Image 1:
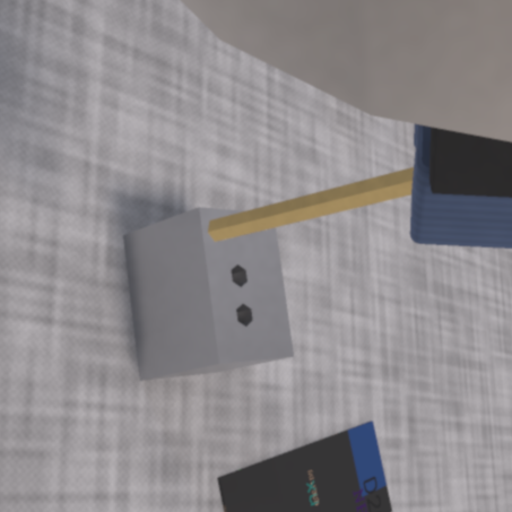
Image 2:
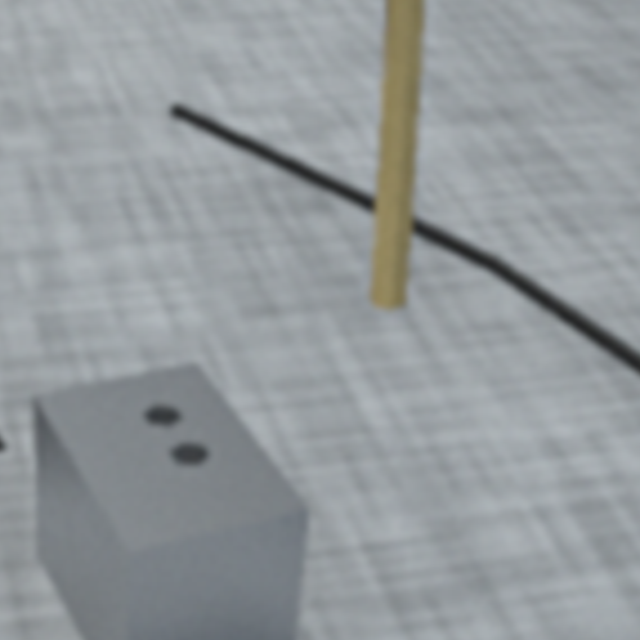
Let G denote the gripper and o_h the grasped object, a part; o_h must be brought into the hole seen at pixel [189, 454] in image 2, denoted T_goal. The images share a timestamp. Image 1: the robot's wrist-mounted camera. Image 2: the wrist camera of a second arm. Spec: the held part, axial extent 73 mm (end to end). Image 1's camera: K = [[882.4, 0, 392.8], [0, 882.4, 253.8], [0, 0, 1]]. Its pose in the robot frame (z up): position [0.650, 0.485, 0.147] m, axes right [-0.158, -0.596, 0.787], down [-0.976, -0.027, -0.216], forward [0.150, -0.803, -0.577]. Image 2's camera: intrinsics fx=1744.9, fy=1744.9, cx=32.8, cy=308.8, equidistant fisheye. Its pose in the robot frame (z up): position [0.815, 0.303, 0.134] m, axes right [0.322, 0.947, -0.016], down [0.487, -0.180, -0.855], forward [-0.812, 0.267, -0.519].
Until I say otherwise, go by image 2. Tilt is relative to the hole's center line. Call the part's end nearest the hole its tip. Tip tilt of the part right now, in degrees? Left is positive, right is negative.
-2°
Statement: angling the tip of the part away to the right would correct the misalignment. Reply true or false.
false
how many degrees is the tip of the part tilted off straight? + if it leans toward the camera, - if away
+3°
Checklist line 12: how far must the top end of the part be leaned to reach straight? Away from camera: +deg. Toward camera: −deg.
-3°
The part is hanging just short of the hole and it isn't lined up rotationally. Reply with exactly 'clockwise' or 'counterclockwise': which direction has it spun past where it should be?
clockwise
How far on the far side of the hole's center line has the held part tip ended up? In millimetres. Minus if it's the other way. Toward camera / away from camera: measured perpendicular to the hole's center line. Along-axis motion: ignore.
6.1
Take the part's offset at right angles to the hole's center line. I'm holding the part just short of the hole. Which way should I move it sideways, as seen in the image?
Left.
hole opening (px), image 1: x=239, y=275
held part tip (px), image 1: x=215, y=230
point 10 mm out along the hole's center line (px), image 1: x=275, y=265
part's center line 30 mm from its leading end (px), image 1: x=355, y=195
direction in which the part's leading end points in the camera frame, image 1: [-0.79, 0.15, 0.59]
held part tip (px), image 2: x=387, y=303
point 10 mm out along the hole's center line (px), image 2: x=192, y=376
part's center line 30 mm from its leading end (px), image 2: x=403, y=30
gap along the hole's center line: 17.0 mm
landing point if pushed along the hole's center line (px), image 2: x=373, y=435
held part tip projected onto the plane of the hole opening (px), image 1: x=151, y=252
